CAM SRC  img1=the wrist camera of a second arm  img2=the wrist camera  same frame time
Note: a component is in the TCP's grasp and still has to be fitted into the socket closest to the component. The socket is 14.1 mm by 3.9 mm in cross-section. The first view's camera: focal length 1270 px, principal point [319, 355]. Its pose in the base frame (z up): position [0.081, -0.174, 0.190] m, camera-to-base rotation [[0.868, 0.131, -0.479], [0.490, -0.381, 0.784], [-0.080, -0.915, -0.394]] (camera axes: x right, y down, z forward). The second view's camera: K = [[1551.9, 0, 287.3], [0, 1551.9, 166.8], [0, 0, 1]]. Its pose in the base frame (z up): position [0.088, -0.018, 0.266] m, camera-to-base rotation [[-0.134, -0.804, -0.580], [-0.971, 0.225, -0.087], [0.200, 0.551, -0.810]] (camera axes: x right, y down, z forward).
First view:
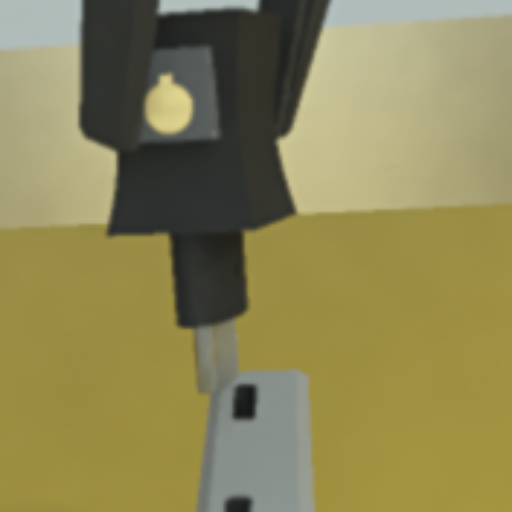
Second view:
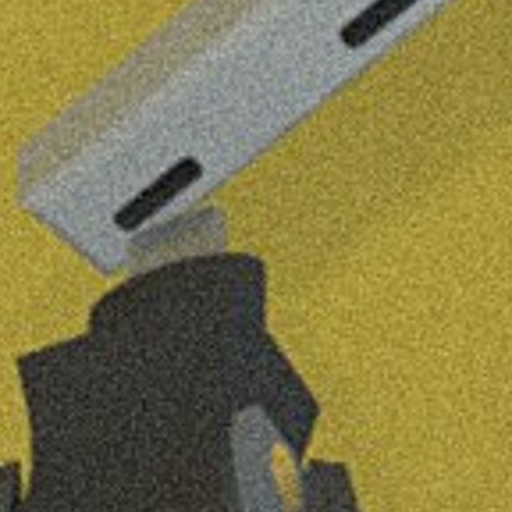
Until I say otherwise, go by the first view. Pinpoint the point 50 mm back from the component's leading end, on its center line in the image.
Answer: [195, 75]
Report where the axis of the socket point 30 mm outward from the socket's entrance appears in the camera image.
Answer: [236, 228]
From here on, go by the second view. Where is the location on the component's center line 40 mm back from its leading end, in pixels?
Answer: [166, 476]
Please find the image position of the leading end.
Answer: [179, 228]
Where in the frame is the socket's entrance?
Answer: [157, 194]
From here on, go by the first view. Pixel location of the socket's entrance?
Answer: [244, 401]
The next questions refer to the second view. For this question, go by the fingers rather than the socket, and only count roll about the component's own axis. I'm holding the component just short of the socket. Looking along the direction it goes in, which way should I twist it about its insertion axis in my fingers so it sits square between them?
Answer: Clockwise
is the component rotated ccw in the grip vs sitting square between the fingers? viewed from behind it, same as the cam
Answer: yes
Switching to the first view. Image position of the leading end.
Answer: [218, 385]
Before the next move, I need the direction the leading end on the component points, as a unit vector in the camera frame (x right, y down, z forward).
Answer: [0.06, 0.98, 0.19]
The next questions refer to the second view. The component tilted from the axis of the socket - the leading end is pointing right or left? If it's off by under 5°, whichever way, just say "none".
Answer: right
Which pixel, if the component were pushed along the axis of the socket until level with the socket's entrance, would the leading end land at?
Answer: [176, 215]
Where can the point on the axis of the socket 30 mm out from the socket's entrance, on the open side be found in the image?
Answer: [183, 334]
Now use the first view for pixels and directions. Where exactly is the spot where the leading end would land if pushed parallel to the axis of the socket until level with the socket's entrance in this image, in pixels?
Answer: [219, 401]
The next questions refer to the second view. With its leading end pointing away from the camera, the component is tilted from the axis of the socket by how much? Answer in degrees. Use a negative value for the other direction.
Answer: -8
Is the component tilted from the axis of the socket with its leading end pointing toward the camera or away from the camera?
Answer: toward
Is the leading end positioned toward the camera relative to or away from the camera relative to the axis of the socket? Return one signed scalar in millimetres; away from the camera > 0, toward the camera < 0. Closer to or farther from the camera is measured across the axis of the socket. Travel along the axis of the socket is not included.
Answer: 4
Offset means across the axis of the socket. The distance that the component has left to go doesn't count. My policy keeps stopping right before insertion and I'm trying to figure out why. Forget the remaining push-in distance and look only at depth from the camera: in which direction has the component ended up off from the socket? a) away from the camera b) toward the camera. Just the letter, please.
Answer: a
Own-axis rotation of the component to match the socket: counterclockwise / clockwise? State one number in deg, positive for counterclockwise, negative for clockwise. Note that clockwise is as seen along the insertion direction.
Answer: 13
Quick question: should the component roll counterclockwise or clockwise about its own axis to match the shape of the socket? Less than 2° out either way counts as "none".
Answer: counterclockwise
